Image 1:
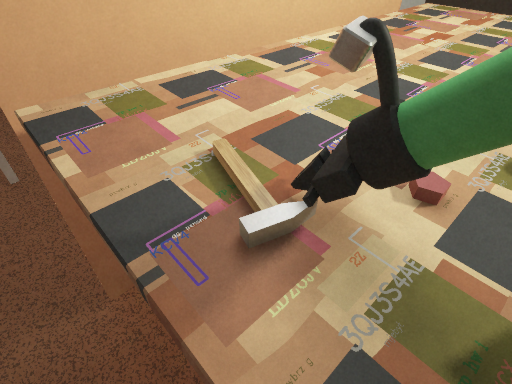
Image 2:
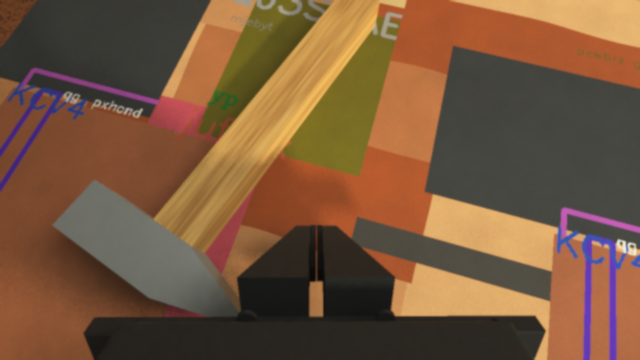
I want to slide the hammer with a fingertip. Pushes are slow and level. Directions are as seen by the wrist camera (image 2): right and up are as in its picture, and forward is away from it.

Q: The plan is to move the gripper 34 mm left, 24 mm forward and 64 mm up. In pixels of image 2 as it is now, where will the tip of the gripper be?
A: (243, 82)

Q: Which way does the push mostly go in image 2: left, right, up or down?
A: up

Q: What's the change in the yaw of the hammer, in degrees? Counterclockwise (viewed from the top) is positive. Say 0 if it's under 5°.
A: 27
